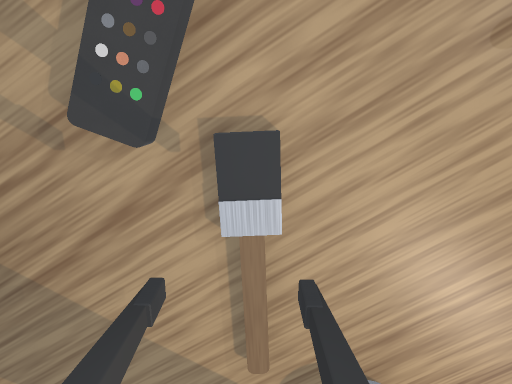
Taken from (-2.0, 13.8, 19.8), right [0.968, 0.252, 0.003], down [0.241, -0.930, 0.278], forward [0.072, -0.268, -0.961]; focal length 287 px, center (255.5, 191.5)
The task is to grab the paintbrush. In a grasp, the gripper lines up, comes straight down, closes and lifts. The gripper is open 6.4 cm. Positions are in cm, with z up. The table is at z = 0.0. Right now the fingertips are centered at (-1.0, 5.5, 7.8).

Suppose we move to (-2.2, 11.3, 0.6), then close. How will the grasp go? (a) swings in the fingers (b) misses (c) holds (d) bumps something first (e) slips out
c

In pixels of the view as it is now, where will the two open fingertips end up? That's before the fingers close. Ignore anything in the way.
(195, 146) and (290, 147)

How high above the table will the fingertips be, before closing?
0.6 cm

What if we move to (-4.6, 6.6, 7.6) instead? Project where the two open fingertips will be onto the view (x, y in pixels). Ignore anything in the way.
(95, 249) and (231, 250)

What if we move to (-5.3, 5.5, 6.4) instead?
(91, 253) and (214, 255)
